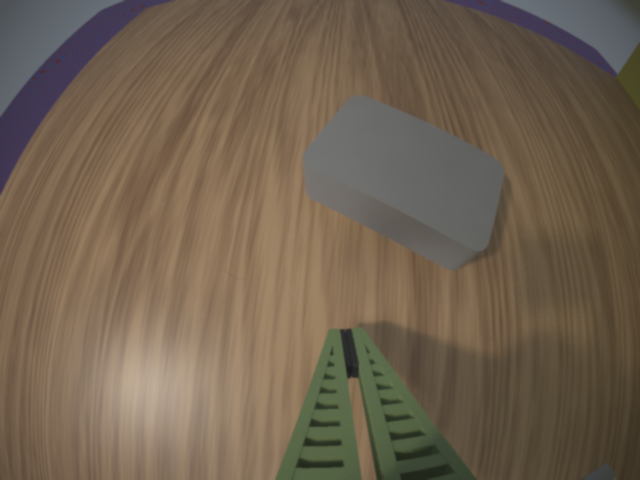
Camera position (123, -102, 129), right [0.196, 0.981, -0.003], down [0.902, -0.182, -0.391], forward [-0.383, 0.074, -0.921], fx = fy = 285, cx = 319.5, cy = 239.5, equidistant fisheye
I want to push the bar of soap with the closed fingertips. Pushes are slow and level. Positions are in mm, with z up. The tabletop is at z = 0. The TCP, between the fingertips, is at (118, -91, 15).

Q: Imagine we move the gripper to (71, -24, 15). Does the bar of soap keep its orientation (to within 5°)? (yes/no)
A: no
